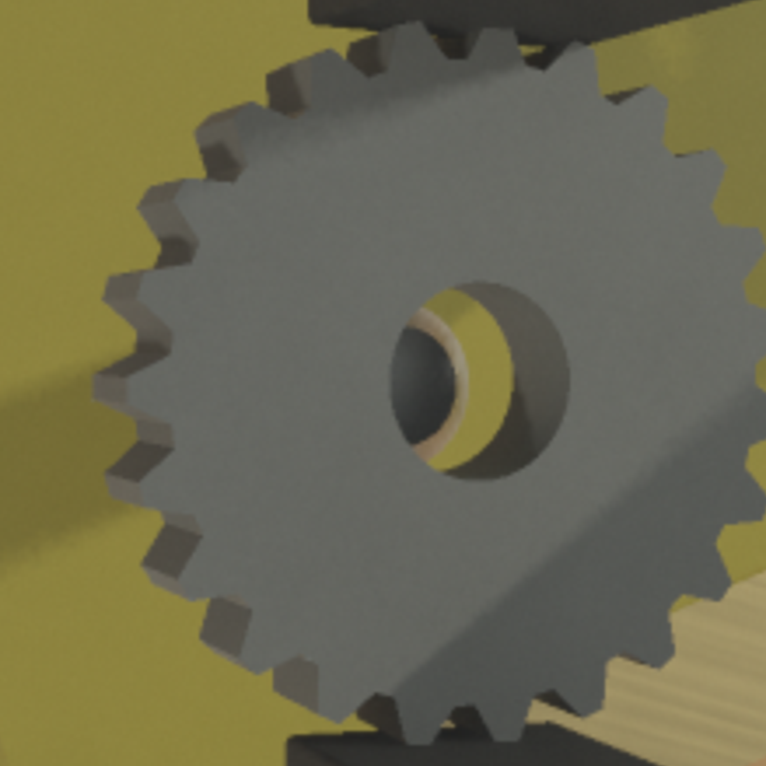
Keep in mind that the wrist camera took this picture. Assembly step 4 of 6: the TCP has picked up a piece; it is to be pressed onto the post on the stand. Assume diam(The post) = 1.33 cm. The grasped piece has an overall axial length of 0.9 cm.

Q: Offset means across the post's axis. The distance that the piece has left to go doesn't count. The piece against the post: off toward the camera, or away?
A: toward the camera
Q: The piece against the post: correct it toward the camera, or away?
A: away
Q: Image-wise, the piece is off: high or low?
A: High
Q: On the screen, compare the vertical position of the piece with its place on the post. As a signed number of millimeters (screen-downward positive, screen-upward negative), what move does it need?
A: +0.8 mm
